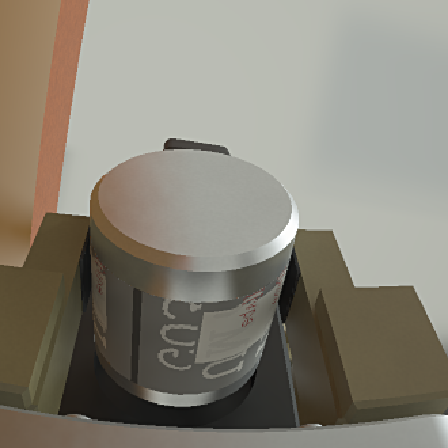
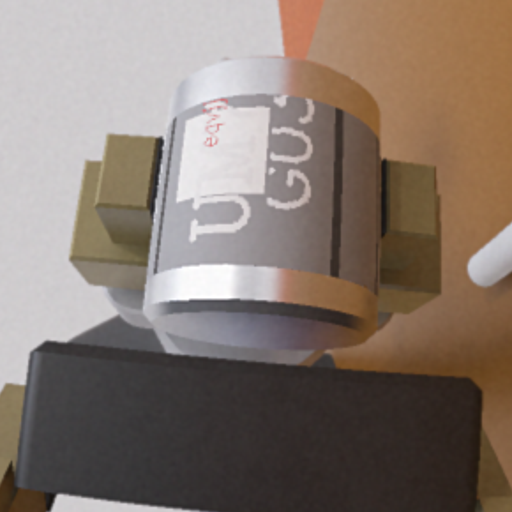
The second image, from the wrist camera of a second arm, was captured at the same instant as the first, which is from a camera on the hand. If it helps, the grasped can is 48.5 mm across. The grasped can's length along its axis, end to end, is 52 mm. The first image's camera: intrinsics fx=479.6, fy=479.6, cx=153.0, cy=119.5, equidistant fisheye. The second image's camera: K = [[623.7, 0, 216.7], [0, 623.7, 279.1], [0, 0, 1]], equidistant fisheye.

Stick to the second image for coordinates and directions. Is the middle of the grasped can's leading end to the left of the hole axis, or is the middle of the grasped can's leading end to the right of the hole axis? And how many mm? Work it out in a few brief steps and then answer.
Leading end at (259,334), hole at (255,381)
Gap along the axis ≈ 9.9 mm
Pushed straight in, it lands at (255,381)
Its miss has a component of 0.1 px to the left
Scale that way ≈ 4.92 px/mm
Offset = 0.1 / 4.92 = 0.0 mm
=> 0.0 mm
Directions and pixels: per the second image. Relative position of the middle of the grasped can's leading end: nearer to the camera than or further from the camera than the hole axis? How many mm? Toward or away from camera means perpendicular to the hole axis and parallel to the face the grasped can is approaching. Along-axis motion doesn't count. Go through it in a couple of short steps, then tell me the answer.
The second image: leading end at (259,334), hole at (255,381)
The first image: leading end at (178,341), hole at (175,359)
Let g be the gap along the axis, d the offset away from the second image's camera, and s the offset to the right in the second image
s ≈ 0.0 mm
In the second image it looks 9.8 mm out along the axis: 1.0 g - 0.09 d = 9.8
In the first image it looks 5.3 mm out along the axis: 0.61 g - 0.79 d - 0.01 s = 5.3
Solving: g = 9.9 mm, d = 0.9 mm
=> further, 0.9 mm
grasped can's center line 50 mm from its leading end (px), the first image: (195,202)
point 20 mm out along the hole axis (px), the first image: (181,317)
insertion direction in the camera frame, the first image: [-0.05, 0.91, 0.41]
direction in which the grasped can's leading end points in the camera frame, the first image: [-0.05, 0.91, 0.41]
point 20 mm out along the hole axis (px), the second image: (263,285)
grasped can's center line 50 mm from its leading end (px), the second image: (274,118)
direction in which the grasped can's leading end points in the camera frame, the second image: [-0.09, 0.97, -0.24]
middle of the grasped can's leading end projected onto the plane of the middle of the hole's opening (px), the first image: (175,361)
